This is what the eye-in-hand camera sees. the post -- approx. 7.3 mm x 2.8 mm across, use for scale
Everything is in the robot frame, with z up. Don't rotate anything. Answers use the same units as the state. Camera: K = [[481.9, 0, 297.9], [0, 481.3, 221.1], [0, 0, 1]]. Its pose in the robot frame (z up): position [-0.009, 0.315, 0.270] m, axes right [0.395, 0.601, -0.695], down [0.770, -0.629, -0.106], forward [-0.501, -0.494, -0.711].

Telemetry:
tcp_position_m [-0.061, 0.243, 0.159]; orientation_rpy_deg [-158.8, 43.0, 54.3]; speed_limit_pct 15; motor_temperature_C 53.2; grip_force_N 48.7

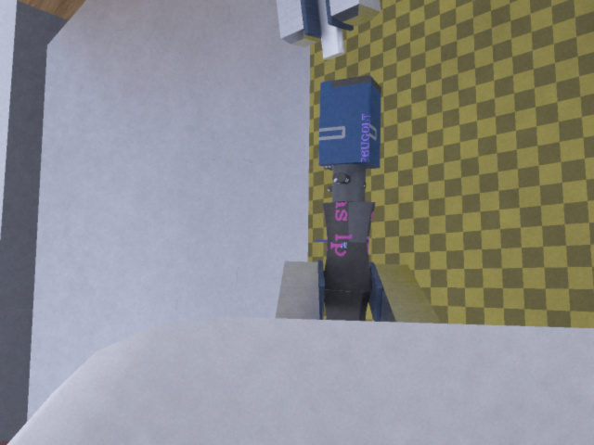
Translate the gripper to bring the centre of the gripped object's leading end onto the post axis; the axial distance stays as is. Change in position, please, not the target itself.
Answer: [-0.004, -0.005, -0.002]
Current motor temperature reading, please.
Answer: 53.2 C
